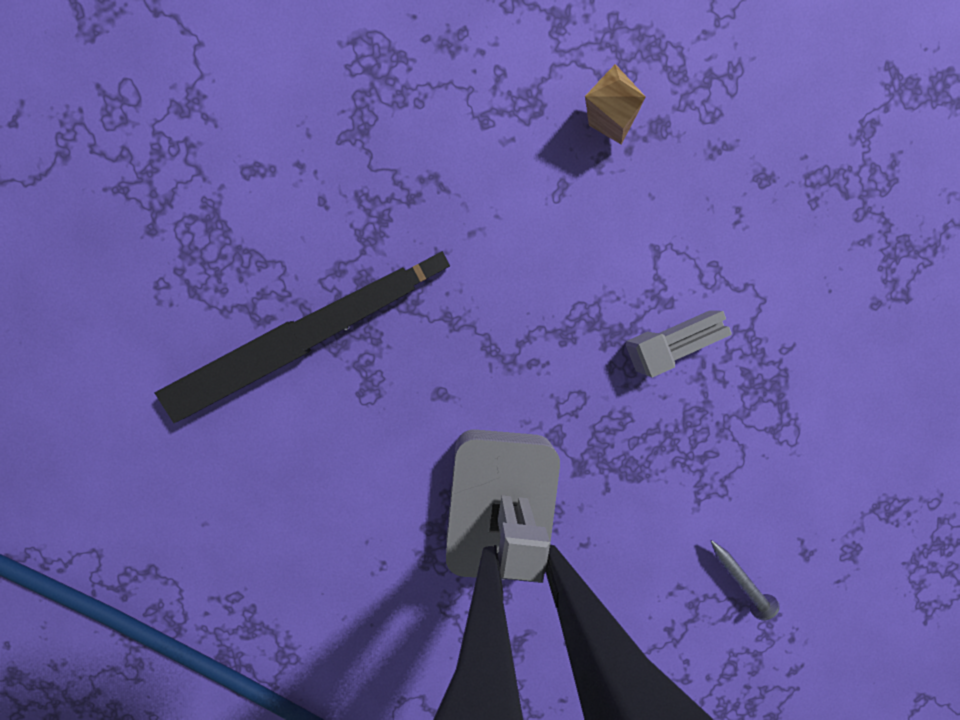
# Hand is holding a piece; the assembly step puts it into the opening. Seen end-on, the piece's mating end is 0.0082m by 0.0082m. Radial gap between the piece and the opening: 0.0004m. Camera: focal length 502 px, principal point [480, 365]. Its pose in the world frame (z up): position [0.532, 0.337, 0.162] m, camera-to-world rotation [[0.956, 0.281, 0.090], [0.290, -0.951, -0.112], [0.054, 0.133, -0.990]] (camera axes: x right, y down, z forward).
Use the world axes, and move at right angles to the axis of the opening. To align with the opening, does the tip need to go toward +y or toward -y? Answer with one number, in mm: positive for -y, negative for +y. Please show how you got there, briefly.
Move to the right ≈ -3.1 mm, along [0.86, 0.52, 0.00]
Move away from the viewer ≈ 3.8 mm, along [0.52, -0.86, 0.00]
y: -3.1 × 0.52 + 3.8 × -0.86 = -4.9 mm
Answer: +4.9
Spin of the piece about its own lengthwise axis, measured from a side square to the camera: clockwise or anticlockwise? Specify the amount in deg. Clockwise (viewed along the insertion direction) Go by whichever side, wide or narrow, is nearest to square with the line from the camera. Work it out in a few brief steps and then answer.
Across its tip, its midline runs from [499, 507] to [525, 510]
Square to the camera, that would run from [499, 511] to [525, 505]
So it's rolled about 20° clockwise
Answer: 20° clockwise
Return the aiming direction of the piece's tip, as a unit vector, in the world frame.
[0.00, 0.04, -1.00]
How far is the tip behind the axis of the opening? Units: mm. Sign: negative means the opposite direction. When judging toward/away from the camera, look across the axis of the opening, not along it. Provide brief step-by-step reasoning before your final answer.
Tip at [512, 508], opening at [505, 518]
Gap along the axis ≈ 2.7 mm
Pushed straight in, it lands at [511, 505]
Its miss has a component of 11.6 px toward the viewer
Scale that way ≈ 3.01 px/mm
Offset = 11.6 / 3.01 = 3.9 mm
Answer: -3.9
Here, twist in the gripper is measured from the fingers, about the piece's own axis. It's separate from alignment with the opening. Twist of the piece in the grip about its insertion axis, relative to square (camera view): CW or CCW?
CW
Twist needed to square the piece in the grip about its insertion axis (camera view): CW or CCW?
CCW
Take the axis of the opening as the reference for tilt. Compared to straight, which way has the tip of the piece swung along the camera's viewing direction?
Toward the camera
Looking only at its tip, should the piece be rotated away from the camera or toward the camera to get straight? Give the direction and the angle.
Away from the camera, 2°
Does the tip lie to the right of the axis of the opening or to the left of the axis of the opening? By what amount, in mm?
3.1 mm right
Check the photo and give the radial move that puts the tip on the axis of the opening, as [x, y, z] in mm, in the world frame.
[-0.6, -4.9, 0.0]
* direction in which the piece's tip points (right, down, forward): [-0.04, -0.17, 0.98]
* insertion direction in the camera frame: [-0.05, -0.13, 0.99]
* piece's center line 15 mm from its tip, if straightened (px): [519, 530]
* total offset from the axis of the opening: 4.9 mm
